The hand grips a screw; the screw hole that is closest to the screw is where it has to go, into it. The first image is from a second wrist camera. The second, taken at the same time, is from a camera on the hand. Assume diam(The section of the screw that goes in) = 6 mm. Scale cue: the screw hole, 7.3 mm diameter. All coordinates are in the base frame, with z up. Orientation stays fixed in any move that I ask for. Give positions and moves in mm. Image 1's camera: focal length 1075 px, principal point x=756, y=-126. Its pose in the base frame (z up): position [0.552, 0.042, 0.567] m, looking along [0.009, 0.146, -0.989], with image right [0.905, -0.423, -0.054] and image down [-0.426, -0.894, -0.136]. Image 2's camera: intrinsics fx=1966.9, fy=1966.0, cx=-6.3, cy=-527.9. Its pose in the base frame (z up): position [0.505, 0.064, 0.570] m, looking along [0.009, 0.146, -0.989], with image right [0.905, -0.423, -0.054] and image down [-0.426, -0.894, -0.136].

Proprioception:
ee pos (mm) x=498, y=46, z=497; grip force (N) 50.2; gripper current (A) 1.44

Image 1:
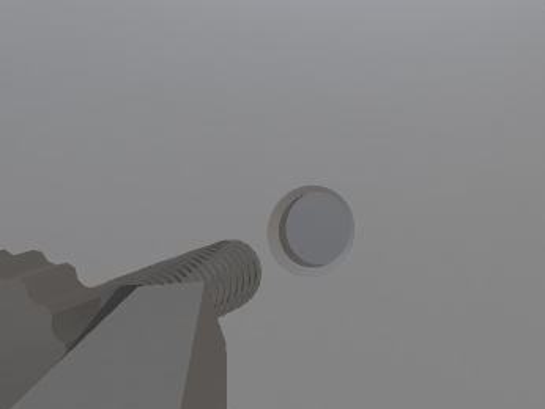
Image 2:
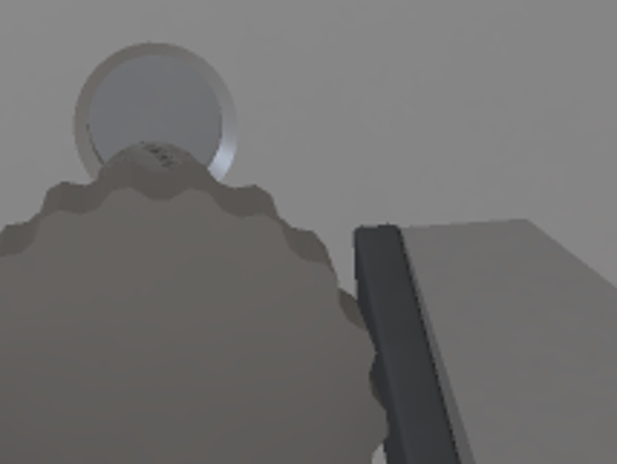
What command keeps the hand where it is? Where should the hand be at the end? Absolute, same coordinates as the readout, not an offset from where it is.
x=498, y=46, z=497
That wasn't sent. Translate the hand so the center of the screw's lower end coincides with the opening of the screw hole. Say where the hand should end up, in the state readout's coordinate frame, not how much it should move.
x=499, y=47, z=483
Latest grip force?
50.2 N
